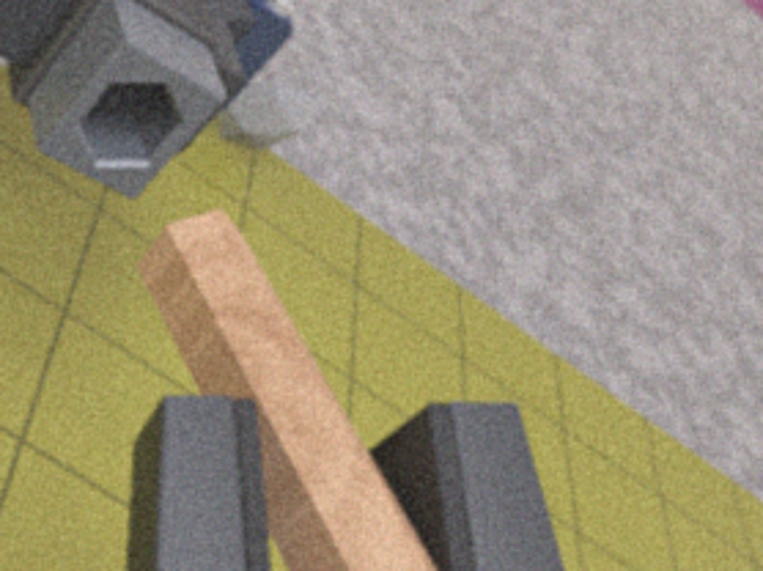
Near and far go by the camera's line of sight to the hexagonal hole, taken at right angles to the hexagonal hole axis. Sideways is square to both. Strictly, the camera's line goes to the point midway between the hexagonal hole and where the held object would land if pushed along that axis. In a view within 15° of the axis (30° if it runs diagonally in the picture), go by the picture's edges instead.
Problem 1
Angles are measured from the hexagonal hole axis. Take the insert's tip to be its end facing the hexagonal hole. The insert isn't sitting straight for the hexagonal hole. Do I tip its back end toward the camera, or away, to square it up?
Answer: Toward

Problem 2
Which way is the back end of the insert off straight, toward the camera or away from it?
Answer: Away from the camera, by 12°.

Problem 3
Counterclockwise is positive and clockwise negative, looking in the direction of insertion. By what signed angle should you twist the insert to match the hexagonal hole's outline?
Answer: -9°

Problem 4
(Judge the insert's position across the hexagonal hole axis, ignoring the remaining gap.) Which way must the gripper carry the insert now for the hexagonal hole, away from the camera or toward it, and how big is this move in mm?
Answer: Away from the camera, 2.0 mm.

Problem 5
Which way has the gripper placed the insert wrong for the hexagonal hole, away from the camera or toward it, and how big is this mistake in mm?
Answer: Toward the camera, 2.0 mm.

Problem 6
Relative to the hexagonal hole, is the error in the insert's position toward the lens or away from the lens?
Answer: Toward the lens

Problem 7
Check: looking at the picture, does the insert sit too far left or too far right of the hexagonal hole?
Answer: Too far right

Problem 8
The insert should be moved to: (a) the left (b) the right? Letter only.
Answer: a

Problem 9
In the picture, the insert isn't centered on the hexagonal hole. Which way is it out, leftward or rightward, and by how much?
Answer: Rightward, 2.5 mm

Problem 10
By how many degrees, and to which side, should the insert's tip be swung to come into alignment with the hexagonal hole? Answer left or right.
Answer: 10 degrees, right
